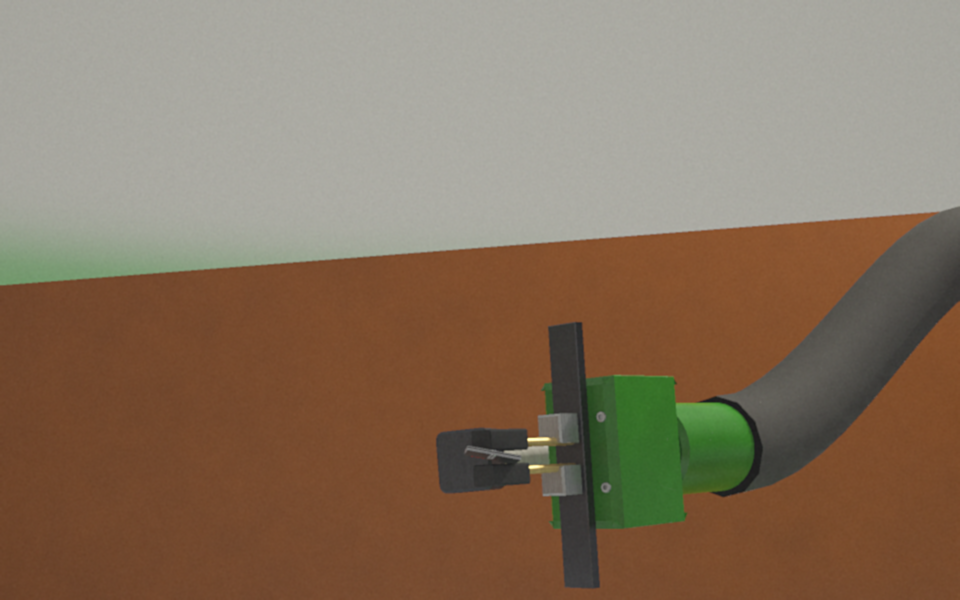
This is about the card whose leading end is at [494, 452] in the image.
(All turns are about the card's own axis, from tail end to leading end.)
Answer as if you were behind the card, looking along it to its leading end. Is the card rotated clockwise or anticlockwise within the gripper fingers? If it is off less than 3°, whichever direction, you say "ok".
anticlockwise
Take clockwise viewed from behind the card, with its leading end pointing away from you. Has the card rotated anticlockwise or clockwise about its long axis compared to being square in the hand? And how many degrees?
anticlockwise, 14°
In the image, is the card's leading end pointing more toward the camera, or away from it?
toward
